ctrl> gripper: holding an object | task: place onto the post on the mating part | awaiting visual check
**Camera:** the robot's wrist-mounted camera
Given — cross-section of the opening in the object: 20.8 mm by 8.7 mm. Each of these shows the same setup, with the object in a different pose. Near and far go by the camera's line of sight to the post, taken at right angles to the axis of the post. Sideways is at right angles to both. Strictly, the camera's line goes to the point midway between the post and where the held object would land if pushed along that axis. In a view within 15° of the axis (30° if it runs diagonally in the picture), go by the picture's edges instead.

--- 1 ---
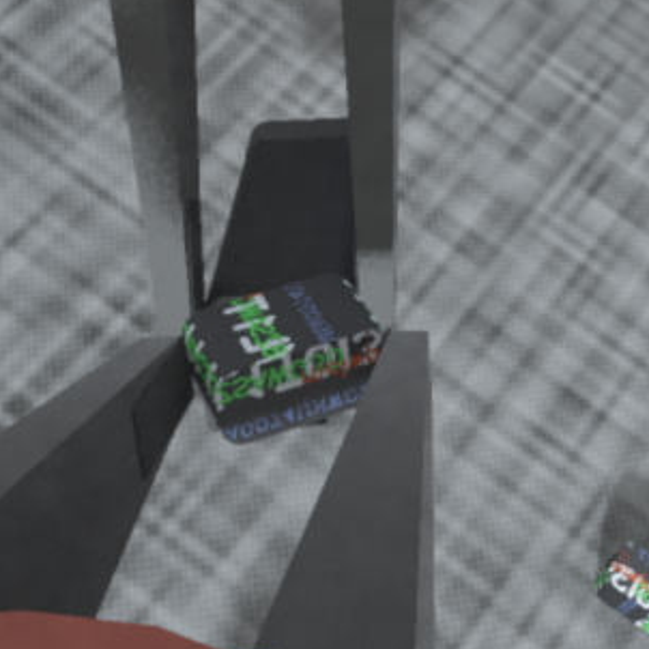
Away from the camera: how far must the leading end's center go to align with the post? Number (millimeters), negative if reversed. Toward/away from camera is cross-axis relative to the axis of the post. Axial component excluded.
20

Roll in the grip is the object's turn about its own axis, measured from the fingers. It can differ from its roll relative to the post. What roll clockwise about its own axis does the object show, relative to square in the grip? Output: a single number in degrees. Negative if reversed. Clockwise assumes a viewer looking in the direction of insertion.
2

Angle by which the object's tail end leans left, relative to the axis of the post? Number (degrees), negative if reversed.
-25
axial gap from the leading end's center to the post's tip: 8 mm

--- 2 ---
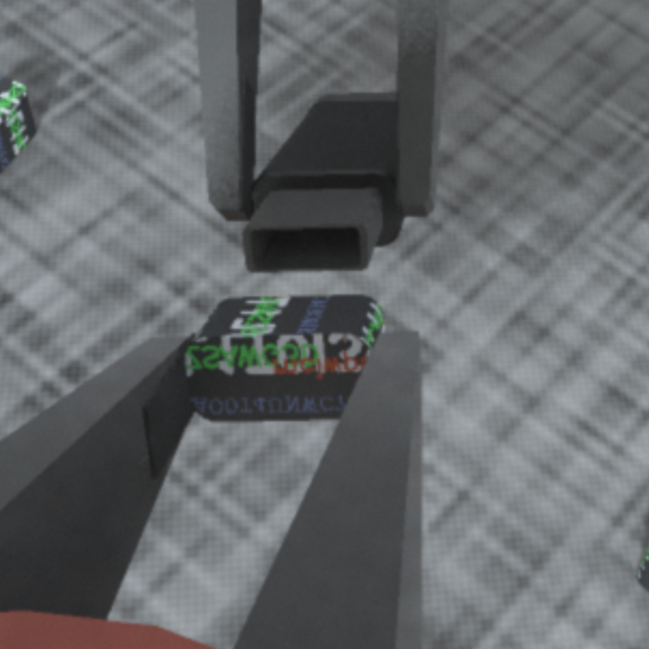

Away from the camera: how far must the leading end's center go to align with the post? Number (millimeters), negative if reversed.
-3

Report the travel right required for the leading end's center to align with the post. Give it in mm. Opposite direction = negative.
-5

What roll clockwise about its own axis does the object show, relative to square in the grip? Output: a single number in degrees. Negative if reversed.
0

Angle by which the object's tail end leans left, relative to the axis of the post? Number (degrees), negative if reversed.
0
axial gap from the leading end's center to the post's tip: 24 mm

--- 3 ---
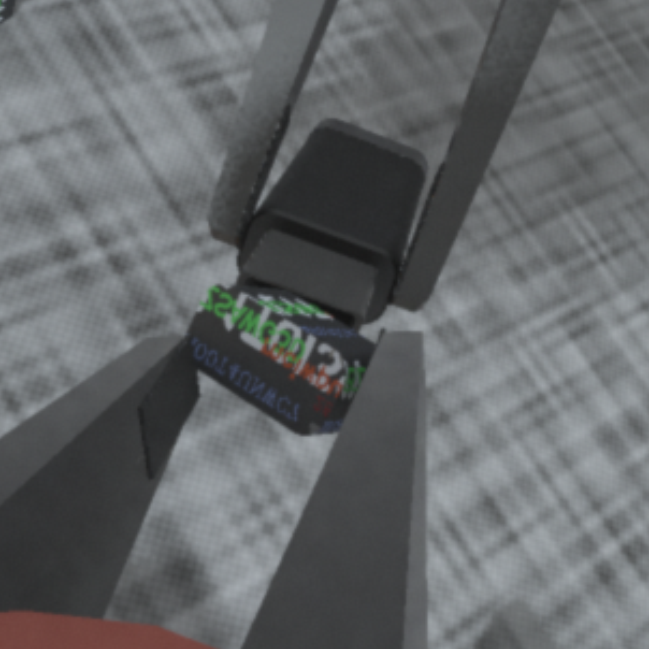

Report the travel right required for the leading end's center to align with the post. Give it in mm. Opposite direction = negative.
-6

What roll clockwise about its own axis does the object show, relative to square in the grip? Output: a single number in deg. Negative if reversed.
30

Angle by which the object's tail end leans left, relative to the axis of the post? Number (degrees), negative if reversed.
29
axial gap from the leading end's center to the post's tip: 11 mm

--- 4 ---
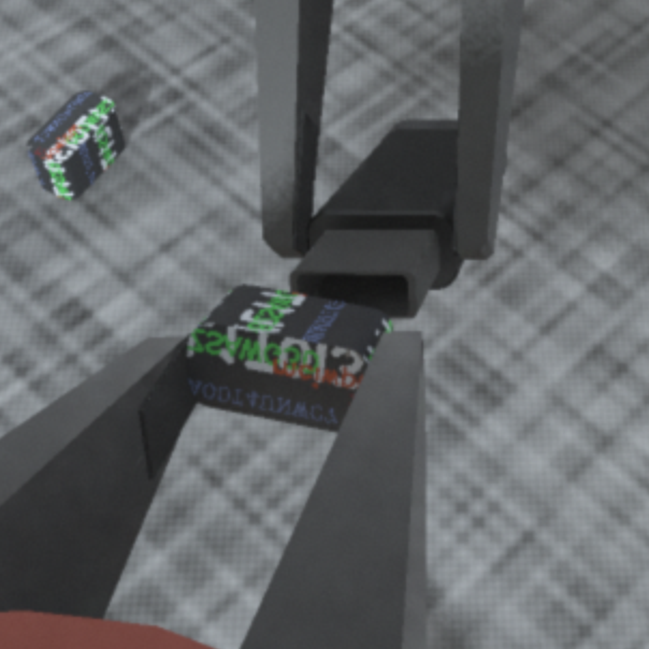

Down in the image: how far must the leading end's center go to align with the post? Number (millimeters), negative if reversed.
0

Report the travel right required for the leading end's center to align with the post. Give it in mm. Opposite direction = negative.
3

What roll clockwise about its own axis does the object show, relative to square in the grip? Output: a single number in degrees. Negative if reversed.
11

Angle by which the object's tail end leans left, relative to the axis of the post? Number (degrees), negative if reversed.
0
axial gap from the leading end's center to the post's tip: 16 mm

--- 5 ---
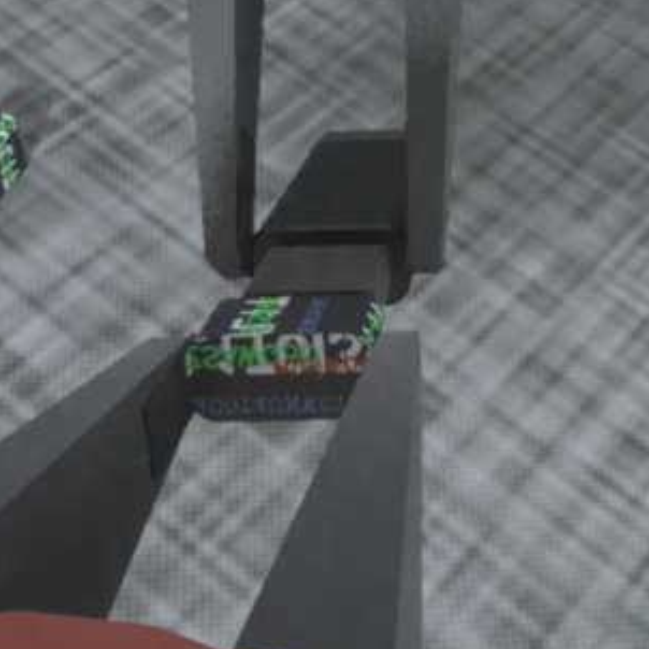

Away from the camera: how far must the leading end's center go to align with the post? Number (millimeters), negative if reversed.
0

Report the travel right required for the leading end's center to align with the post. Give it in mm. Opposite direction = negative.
0

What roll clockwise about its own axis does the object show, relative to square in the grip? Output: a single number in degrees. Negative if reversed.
0

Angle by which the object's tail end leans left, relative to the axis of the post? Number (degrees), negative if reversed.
0
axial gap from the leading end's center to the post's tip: 8 mm

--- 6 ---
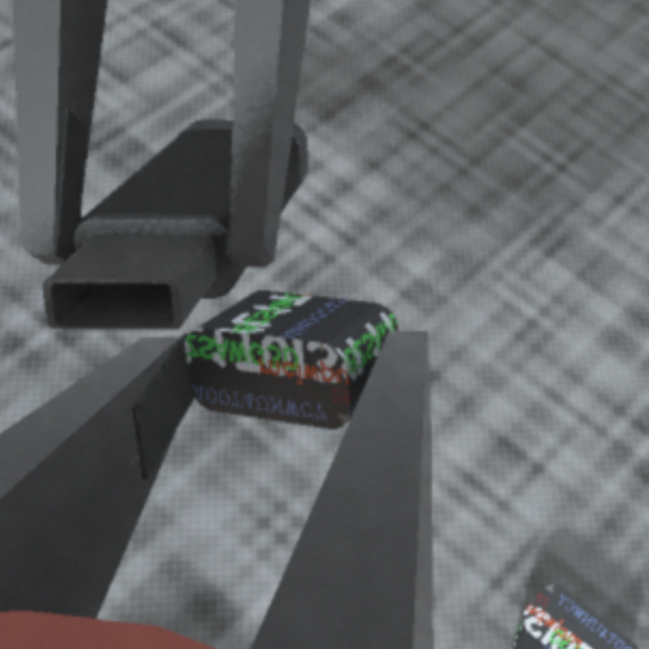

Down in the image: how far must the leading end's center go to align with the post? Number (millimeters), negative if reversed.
-3

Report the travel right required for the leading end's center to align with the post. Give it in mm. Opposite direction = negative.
-31

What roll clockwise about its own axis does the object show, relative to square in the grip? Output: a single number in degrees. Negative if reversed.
0

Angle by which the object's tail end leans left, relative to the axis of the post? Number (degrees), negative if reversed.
21
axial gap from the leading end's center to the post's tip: 5 mm

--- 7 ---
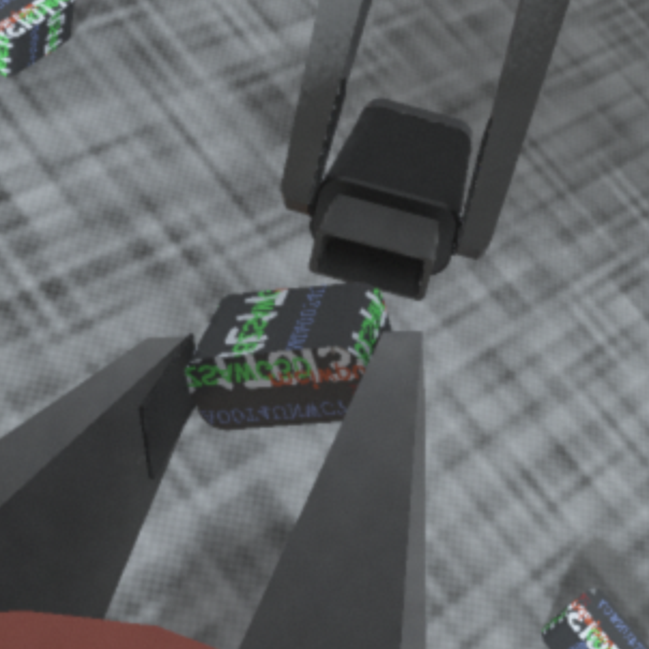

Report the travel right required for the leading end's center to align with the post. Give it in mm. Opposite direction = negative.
6

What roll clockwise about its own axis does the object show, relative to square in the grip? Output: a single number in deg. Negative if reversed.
-8
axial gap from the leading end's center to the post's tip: 29 mm

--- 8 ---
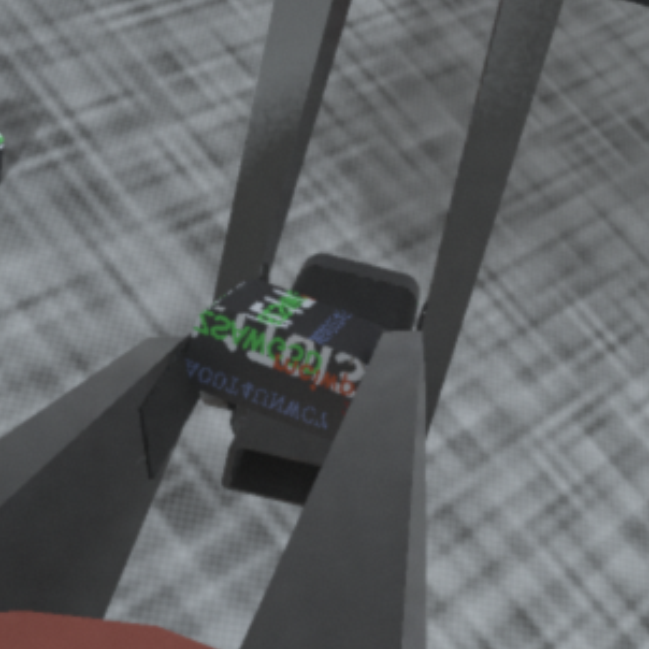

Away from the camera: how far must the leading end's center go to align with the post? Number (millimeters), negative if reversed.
22

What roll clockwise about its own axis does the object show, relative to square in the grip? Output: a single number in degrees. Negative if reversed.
21

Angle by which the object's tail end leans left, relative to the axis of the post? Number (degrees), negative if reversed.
8
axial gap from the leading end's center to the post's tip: 2 mm
